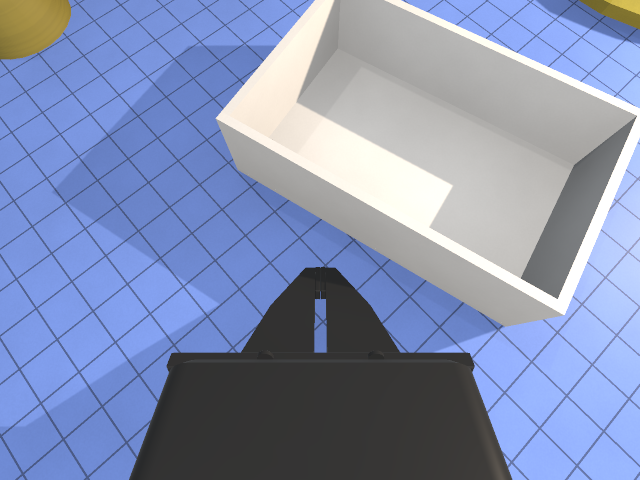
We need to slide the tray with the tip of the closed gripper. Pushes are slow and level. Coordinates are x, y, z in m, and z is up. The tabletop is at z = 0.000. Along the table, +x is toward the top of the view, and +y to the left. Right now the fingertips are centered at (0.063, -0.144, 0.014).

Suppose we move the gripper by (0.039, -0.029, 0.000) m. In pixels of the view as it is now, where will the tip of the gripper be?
(382, 189)

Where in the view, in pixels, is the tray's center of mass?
(416, 152)

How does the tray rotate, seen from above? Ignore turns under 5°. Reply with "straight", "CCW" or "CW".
straight

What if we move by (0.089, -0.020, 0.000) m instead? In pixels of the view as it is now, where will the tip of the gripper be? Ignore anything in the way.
(358, 101)

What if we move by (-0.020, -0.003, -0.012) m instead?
(327, 321)
